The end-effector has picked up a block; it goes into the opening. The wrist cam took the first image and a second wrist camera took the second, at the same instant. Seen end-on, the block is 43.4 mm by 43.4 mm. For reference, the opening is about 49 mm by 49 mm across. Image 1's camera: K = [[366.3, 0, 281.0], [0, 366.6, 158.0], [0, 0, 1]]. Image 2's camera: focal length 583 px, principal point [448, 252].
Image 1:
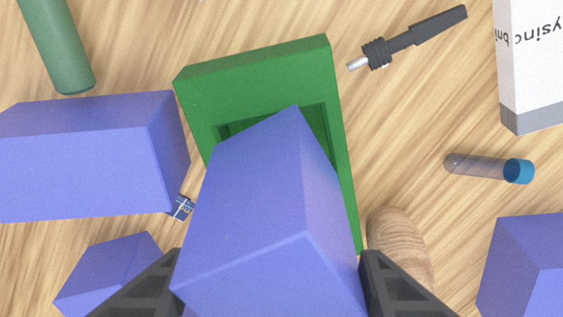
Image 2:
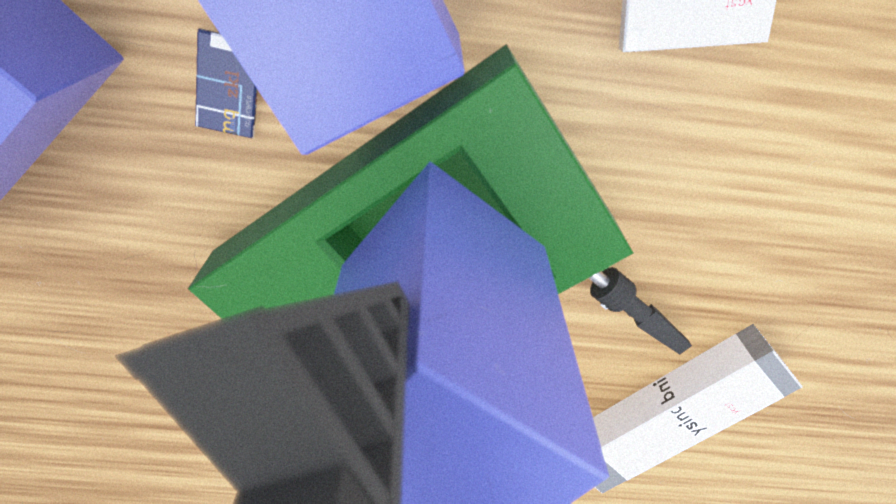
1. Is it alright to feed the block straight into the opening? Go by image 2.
No. Twist the block 16 degrees clockwise, as seen from its back end. Move the block 2 mm further from the camera. Then push it straight in.
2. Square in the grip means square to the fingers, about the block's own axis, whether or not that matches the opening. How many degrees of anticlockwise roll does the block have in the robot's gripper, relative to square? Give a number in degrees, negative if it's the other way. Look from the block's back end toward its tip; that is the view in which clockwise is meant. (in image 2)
30
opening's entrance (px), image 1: [280, 163]
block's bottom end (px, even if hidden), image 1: [277, 160]
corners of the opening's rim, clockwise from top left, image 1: [216, 129], [321, 106], [338, 194], [245, 211]
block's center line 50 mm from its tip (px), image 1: [276, 231]
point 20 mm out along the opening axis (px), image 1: [280, 187]
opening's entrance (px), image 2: [438, 259]
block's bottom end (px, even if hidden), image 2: [442, 254]
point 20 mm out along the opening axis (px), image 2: [437, 297]
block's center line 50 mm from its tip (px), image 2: [441, 368]
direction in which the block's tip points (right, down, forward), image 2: [0.00, -0.52, 0.86]
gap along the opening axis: 0 mm
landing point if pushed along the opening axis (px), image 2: [442, 254]
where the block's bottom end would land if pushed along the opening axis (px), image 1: [277, 159]
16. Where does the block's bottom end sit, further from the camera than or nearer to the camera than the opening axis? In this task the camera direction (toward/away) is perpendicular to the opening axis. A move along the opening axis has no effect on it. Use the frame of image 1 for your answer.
nearer
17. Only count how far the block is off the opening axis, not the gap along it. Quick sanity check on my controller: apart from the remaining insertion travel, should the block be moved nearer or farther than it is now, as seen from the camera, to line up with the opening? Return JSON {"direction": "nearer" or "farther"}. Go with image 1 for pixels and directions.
{"direction": "farther"}
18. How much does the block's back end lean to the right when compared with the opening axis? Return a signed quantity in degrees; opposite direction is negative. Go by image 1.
0
